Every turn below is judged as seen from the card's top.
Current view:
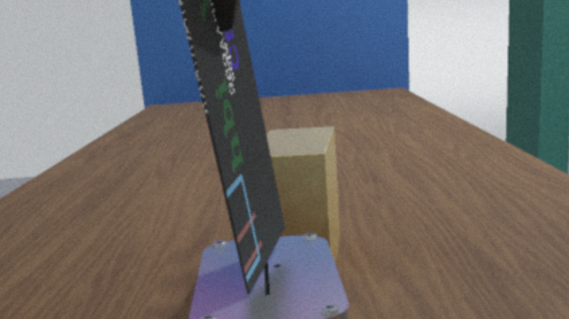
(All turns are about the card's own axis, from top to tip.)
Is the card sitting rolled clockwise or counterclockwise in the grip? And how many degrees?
Clockwise, 4°

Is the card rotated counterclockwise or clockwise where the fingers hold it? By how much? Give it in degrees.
Clockwise, 4°

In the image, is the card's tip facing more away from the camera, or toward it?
Away
